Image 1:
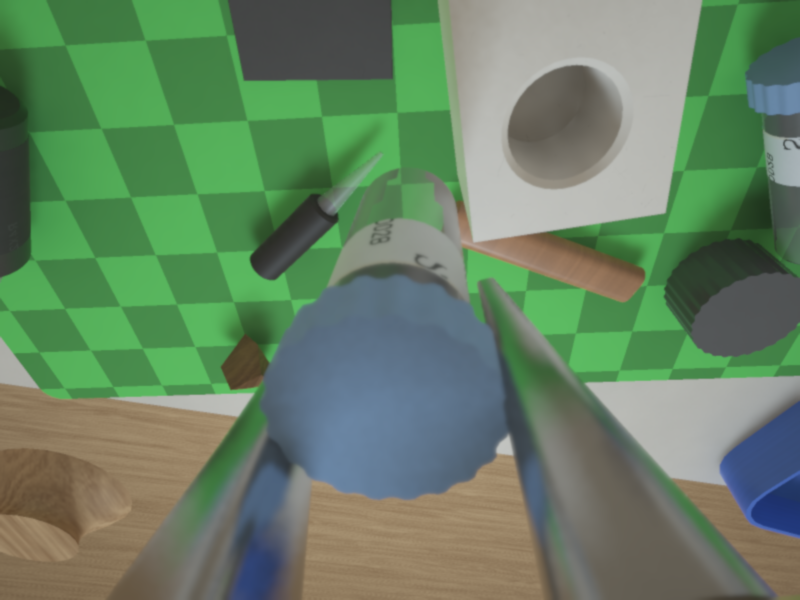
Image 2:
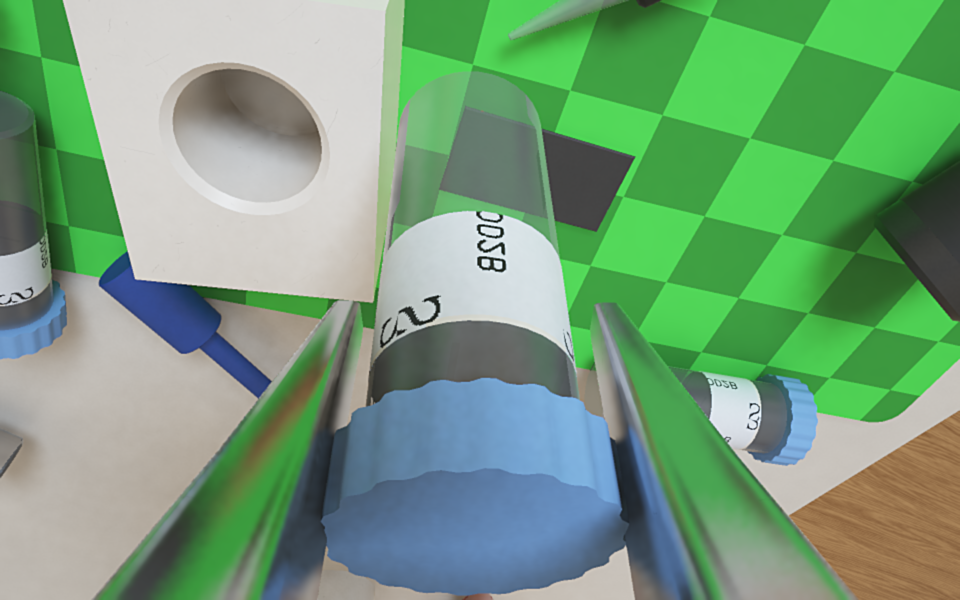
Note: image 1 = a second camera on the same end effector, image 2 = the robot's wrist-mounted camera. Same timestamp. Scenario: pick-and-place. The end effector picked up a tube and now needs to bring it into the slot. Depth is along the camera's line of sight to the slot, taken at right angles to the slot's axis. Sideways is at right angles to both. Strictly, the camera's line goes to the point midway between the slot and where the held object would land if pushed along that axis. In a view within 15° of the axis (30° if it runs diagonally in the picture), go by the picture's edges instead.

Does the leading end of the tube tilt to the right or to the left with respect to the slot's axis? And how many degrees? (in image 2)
left, 3.2°
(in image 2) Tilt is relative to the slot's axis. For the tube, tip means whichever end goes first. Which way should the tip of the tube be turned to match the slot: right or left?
Right
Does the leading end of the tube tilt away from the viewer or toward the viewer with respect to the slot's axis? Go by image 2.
toward
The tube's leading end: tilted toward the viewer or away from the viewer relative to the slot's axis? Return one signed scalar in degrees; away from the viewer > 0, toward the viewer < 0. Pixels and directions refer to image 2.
-6.4
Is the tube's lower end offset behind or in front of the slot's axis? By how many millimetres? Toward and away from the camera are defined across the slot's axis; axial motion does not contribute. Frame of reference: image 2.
in front, 21.5 mm
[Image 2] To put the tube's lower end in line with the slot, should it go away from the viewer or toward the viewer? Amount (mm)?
away, 21.5 mm
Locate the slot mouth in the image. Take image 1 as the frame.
x=566, y=128
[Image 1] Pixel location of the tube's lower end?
x=408, y=214
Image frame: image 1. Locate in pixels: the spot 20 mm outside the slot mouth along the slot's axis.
x=592, y=158
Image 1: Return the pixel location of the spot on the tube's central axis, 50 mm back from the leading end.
x=395, y=322
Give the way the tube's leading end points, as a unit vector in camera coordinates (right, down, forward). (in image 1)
[0.06, -0.51, 0.86]
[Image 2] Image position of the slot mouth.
x=245, y=144
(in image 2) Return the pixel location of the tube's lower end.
x=469, y=134
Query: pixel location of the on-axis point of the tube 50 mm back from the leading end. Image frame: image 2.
x=472, y=366
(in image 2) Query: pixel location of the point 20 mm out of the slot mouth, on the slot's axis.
x=213, y=201
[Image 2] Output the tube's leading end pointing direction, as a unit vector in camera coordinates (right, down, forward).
[-0.02, -0.74, 0.67]
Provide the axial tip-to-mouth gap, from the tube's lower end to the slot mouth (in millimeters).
8.2 mm
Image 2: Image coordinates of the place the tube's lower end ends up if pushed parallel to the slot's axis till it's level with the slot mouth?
x=470, y=113
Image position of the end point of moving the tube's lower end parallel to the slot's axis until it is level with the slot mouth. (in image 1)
x=407, y=200
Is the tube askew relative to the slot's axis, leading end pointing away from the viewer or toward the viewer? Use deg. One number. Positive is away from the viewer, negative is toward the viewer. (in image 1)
7.2
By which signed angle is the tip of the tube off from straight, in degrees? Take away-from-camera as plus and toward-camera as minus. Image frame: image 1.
+7.2°
